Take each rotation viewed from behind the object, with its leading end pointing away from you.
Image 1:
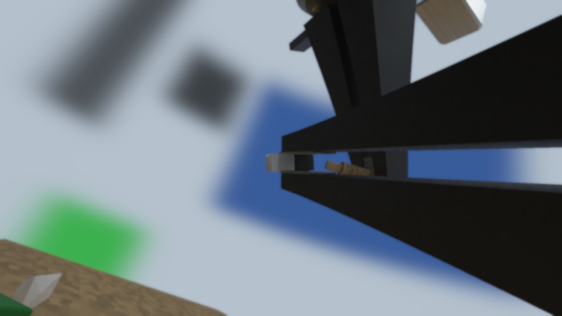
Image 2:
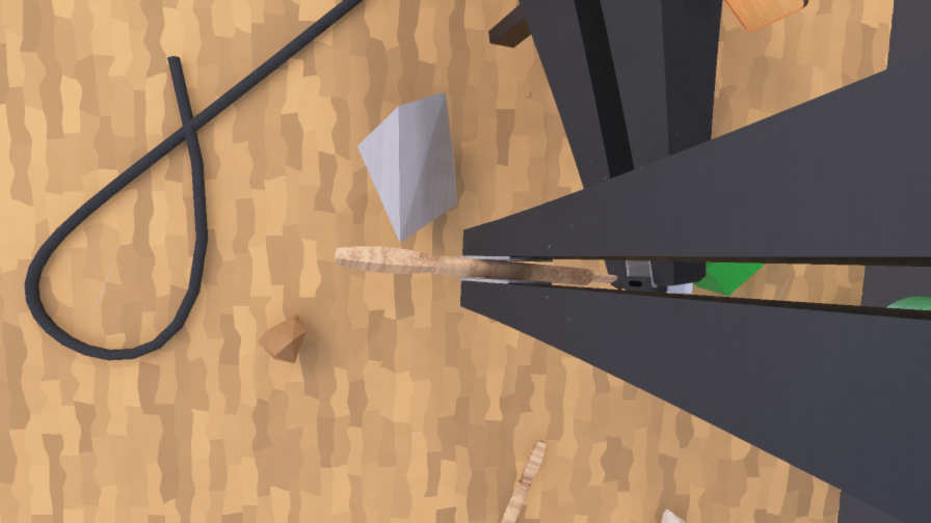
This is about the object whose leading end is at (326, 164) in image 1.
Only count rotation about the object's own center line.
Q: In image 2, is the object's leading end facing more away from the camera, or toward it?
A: Away

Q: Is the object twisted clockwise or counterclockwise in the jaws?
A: Counterclockwise

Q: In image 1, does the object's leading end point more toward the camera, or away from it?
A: Toward

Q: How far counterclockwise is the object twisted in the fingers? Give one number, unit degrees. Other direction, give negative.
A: 20.0
